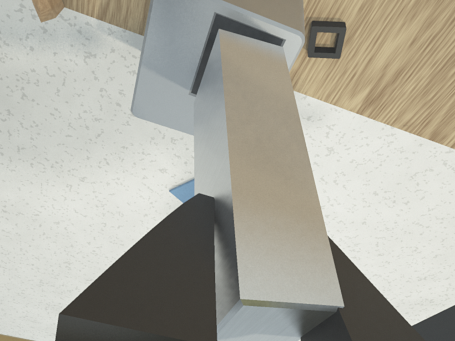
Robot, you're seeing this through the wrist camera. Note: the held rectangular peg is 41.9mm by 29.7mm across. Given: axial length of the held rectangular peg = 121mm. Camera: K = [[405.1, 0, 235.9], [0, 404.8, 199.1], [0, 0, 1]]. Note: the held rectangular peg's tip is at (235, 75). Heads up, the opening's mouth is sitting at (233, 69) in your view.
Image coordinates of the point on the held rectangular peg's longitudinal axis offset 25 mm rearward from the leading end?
(239, 111)

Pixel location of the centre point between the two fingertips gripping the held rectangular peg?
(258, 216)

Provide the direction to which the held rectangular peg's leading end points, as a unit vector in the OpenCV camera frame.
[-0.07, -0.81, 0.59]

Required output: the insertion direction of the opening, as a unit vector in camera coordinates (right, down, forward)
[0.09, -0.77, 0.64]

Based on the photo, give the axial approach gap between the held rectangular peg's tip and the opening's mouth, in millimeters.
4.9

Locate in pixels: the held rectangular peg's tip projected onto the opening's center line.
(232, 74)

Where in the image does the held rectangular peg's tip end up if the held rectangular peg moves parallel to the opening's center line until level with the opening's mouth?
(236, 69)

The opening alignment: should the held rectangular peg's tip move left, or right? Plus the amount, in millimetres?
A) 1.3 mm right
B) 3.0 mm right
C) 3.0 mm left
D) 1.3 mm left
D

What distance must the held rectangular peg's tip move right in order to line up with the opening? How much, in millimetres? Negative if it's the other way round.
-1.3

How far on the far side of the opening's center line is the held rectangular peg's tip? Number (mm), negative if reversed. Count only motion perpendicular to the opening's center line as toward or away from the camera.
0.2

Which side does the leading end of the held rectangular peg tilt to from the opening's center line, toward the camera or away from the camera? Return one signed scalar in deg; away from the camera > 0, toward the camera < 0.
-2

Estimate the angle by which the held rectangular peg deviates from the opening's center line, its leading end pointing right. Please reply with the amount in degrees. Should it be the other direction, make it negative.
-9

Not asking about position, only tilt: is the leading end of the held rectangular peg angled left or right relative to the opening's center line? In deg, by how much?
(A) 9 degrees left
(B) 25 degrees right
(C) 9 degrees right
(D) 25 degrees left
A

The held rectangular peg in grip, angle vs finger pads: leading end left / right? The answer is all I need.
Left
